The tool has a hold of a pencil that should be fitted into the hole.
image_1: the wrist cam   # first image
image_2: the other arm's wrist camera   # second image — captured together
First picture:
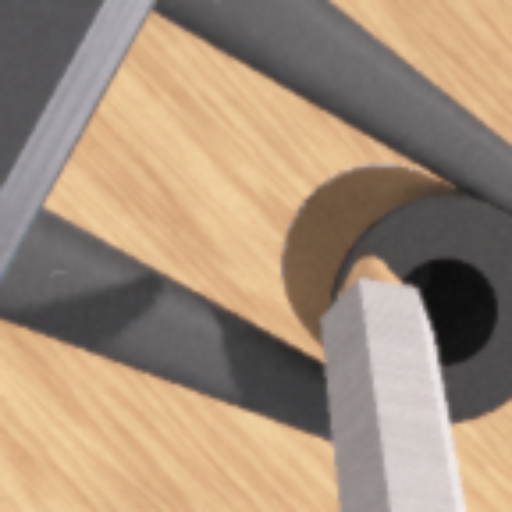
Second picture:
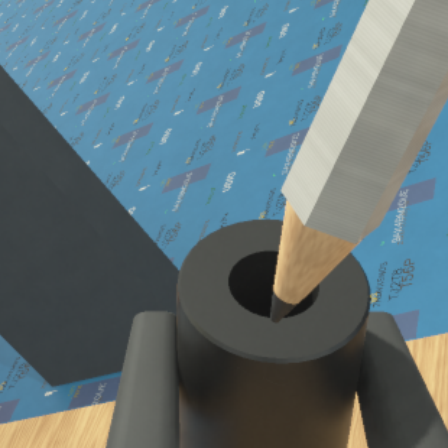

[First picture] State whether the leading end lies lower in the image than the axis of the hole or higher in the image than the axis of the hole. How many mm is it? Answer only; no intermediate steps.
higher, 6.9 mm

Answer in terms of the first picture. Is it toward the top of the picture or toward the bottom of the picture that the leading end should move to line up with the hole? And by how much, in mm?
down, 6.9 mm

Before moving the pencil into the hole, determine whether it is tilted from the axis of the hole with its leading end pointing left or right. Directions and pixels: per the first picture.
right

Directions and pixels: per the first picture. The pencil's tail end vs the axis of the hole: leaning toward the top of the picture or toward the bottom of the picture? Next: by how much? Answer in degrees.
down, 18 degrees

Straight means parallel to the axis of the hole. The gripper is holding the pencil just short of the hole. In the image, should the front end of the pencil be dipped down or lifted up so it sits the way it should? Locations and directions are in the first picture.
down

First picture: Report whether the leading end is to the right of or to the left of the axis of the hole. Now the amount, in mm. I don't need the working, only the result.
left, 9.3 mm

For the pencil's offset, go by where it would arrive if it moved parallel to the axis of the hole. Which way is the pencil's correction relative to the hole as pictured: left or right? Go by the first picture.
Right
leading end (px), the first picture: [366, 254]
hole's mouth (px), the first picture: [444, 312]
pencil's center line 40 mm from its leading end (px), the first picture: [394, 451]
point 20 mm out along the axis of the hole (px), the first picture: [483, 342]
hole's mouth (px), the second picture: [273, 283]
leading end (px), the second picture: [274, 319]
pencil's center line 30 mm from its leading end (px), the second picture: [384, 100]
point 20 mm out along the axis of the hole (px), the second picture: [283, 159]
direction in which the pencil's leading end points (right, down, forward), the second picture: [-0.30, 0.83, 0.47]
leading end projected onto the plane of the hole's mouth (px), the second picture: [271, 357]
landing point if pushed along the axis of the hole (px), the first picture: [356, 247]

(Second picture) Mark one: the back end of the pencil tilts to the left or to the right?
right
